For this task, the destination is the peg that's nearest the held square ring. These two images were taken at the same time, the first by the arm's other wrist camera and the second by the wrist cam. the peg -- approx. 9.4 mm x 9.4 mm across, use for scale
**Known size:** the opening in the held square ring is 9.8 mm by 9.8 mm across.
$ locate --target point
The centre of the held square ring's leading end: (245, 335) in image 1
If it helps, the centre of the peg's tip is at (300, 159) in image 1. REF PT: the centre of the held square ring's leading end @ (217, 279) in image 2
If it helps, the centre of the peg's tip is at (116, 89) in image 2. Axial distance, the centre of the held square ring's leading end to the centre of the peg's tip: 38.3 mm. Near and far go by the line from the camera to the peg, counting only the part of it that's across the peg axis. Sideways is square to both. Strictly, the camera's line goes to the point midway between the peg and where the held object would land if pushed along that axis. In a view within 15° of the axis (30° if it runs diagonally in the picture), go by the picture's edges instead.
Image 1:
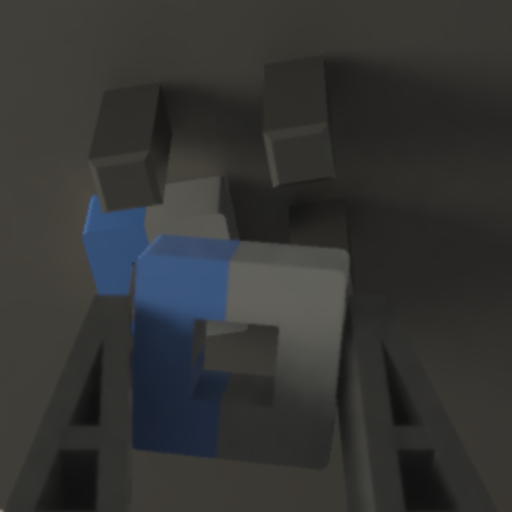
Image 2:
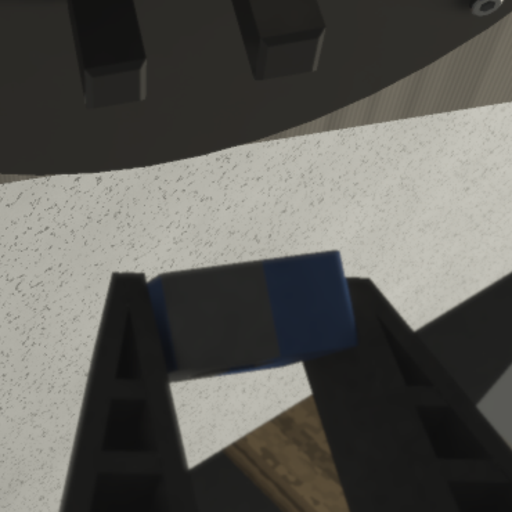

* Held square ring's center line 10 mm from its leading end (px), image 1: (236, 357)
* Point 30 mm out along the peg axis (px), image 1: (303, 273)
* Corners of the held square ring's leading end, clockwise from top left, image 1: (155, 233), (350, 249), (333, 435), (146, 416)
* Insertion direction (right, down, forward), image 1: [0.07, -0.61, 0.79]
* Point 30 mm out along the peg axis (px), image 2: (148, 247)
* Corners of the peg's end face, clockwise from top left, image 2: (92, 77), (140, 69), (140, 100), (93, 108)
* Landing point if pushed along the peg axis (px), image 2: (167, 69)
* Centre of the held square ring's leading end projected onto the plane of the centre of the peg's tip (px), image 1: (250, 181)
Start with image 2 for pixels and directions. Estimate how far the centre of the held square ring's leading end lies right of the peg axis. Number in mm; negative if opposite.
8.1
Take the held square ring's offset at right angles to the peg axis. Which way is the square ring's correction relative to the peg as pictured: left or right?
Left
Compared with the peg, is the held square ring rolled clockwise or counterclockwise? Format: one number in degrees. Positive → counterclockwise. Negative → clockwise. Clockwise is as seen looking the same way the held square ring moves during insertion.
-12.4
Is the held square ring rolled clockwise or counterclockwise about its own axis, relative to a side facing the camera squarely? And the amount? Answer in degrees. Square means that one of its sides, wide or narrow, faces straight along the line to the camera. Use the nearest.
22.0° clockwise
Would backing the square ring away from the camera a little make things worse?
No
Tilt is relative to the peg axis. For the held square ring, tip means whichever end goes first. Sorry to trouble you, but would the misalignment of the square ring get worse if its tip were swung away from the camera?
No
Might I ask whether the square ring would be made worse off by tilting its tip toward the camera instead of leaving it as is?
Yes
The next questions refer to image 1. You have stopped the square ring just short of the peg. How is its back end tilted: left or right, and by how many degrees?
Left, 4.8°
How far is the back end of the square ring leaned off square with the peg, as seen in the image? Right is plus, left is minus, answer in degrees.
-4.8°
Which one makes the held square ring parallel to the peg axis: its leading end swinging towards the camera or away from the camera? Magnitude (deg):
21.6° towards
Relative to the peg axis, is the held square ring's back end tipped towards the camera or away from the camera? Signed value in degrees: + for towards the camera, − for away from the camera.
21.6
